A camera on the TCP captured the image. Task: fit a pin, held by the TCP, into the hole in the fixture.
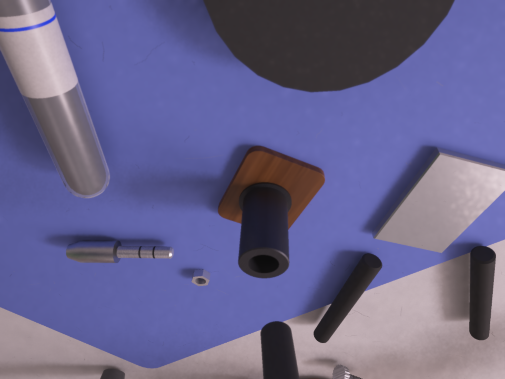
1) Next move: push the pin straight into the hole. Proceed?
Not yet. Swing the pin's back end 5° to the left and 20° further from the camera, pivoting on its tip. Move the pin 4.9 mm to the left and 6.1 mm nearer to the camera. Then guide it straight in.
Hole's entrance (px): (263, 264)
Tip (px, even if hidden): (275, 331)
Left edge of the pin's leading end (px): (263, 331)
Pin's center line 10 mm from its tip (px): (278, 353)
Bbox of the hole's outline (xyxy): [248, 254, 279, 273]
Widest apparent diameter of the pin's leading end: 26 px
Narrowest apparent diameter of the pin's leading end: 20 px
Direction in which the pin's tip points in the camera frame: [-0.03, -0.40, 0.92]
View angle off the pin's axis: 44°
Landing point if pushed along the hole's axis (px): (275, 273)
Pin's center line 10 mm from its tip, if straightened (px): (275, 359)
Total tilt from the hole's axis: 20°
